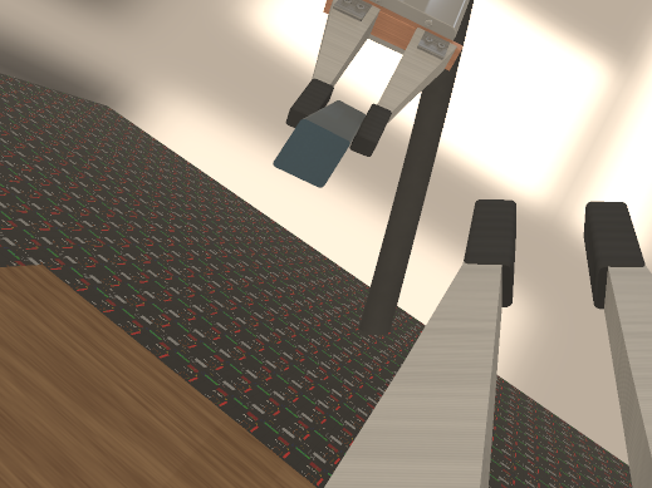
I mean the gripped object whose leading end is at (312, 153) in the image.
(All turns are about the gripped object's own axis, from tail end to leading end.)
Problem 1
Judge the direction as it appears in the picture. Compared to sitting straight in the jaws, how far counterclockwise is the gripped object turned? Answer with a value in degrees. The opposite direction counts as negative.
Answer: -5
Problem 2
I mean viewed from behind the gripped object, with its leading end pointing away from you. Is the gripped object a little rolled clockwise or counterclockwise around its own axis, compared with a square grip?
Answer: counterclockwise
